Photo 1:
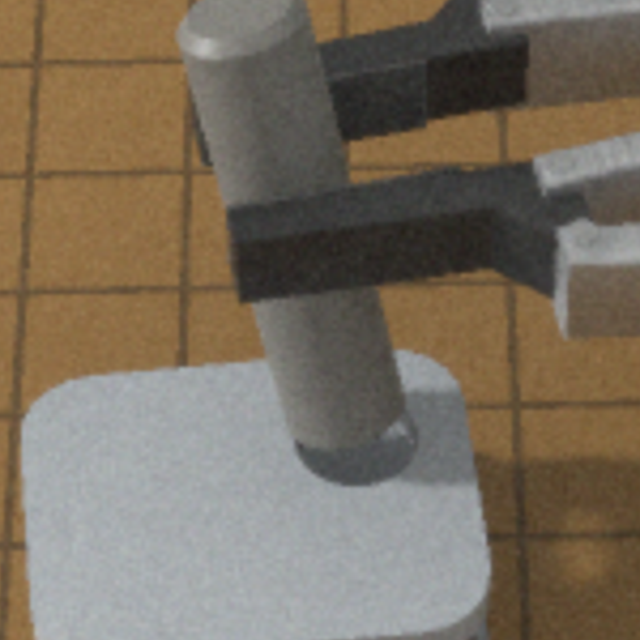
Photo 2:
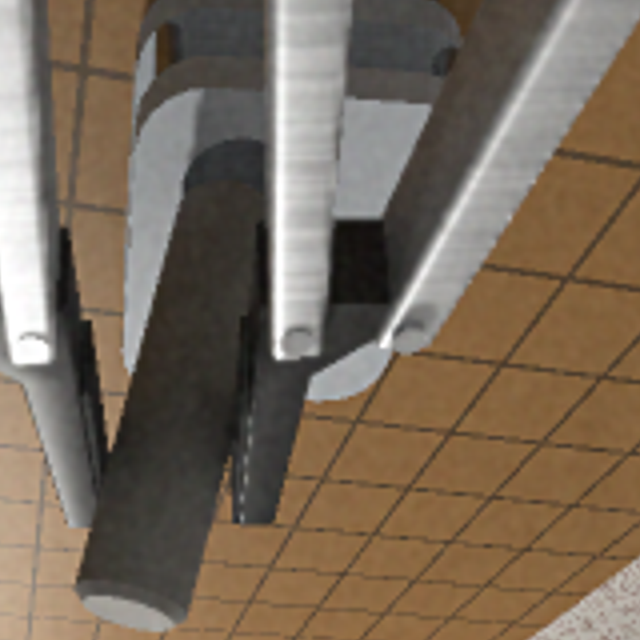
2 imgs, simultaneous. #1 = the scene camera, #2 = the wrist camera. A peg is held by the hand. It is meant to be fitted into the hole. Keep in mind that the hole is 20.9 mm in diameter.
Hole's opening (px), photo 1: [357, 438]
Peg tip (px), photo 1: [348, 420]
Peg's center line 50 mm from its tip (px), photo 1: [281, 168]
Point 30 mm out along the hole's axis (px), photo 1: [354, 316]
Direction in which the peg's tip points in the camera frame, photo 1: [0.23, 0.70, 0.67]
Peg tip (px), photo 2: [233, 214]
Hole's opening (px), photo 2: [237, 190]
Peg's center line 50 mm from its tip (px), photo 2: [167, 462]
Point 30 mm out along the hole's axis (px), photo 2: [241, 323]
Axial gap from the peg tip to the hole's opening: 4.2 mm
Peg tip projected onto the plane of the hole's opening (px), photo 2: [233, 197]
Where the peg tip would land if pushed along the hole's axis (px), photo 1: [348, 436]
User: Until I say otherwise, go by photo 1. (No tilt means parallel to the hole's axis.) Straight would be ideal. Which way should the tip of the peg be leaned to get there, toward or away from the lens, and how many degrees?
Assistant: Away from the lens, 12.7°
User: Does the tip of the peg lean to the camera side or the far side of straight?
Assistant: It leans to the camera side, by 12.7°.
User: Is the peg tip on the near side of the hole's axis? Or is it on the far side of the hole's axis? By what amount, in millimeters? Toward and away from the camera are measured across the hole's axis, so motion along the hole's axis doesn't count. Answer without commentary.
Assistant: Far side, 0.5 mm
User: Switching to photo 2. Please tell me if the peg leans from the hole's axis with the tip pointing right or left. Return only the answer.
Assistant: Right
